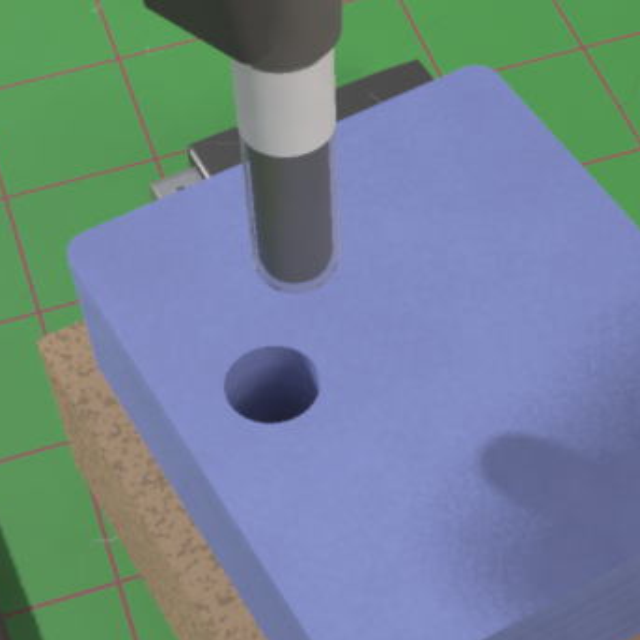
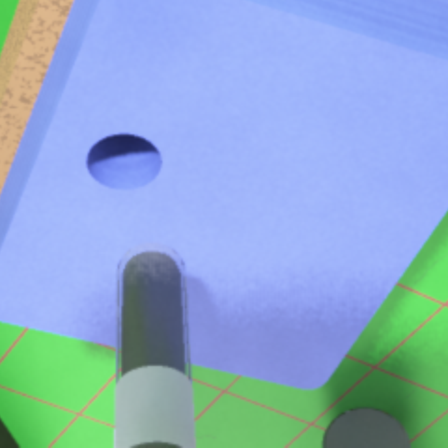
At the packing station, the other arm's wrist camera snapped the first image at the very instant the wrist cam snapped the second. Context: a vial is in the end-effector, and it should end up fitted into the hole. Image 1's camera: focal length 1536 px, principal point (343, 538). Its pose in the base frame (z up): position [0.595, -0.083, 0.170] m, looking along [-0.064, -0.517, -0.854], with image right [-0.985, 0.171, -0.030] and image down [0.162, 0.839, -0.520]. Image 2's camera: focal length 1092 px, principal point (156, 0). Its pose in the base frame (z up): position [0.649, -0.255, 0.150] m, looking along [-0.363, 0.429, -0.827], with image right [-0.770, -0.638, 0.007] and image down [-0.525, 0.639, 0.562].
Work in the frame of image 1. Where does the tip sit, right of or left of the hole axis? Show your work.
Tip at (296, 263), hole at (272, 384)
Gap along the axis ≈ 16.0 mm
Pushed straight in, it lands at (305, 370)
Its miss has a component of 34.2 px right
Scale that way ≈ 9.86 px/mm
Offset = 34.2 / 9.86 = 3.5 mm
Answer: Right
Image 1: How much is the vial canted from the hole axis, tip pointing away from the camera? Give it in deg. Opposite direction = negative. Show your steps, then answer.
Tip at (296, 263)
20 mm back along its center line: (285, 97)
If it were straight, that would be at (282, 98)
The difference has a component of 1.4 px farther from the camera
At about 8.63 px/mm, that's 1.4 / 8.63 = 0.2 mm
Its rear end leans asin(0.2 / 20) = 1° that way, so its tip points closer to the camera
Answer: -1
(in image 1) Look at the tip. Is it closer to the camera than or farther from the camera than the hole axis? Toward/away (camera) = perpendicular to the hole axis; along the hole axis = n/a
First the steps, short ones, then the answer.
Image 1: tip at (296, 263), hole at (272, 384)
Image 2: tip at (151, 264), hole at (124, 162)
Let g be the gap along the axis, d the offset away from image 1's camera, and s the offset to the right in image 1
s ≈ 3.5 mm
In image 1 it looks 10.8 mm out along the axis: 0.61 g + 0.8 d - 0.01 s = 10.8
In image 2 it looks 11.8 mm out along the axis: 0.68 g - 0.55 d + 0.49 s = 11.8
Solving: g = 15.9 mm, d = 1.4 mm
Answer: Farther
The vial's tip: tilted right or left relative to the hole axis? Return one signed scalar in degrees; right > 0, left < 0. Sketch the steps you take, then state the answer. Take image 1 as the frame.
Tip at (296, 263)
20 mm back along its center line: (285, 97)
If it were straight, that would be at (282, 98)
The difference has a component of 2.7 px right
At about 12.23 px/mm, that's 2.7 / 12.23 = 0.2 mm
Its rear end leans asin(0.2 / 20) = 1° that way, so its tip points left
Answer: -1
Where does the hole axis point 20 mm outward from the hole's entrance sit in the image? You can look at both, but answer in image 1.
(256, 249)
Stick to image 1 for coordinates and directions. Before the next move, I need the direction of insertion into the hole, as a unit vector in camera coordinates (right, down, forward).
[0.03, 0.52, 0.85]
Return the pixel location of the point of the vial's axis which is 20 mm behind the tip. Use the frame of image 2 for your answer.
(154, 412)
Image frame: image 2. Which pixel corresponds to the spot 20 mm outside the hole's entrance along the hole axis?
(121, 282)
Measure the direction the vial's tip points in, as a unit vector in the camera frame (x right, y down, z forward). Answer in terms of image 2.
[-0.02, -0.56, 0.83]
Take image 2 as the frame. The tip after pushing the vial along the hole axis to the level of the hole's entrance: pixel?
(150, 170)
